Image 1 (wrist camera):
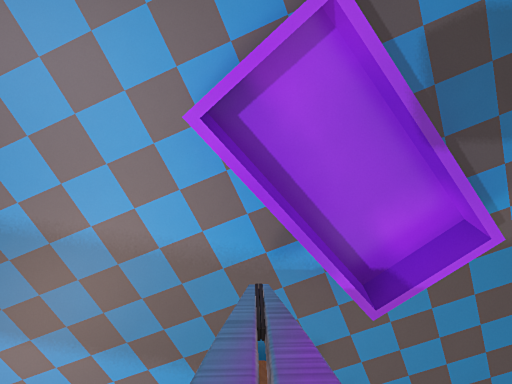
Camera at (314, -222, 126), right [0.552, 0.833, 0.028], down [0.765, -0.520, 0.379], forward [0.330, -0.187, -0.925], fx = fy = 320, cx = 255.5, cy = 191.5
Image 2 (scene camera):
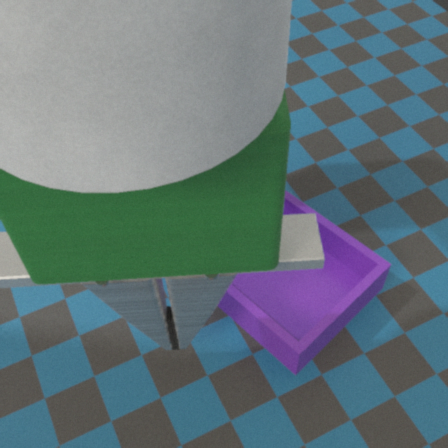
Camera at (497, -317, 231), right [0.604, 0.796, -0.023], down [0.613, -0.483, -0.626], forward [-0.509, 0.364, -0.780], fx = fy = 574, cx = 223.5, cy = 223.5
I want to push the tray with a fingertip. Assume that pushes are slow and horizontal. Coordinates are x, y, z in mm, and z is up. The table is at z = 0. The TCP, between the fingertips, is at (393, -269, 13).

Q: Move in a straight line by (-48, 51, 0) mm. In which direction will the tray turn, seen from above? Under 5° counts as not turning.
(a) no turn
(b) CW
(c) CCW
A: b

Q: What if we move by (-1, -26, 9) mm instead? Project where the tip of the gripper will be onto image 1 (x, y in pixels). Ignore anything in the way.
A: (207, 330)

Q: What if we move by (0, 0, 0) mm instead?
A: (258, 289)
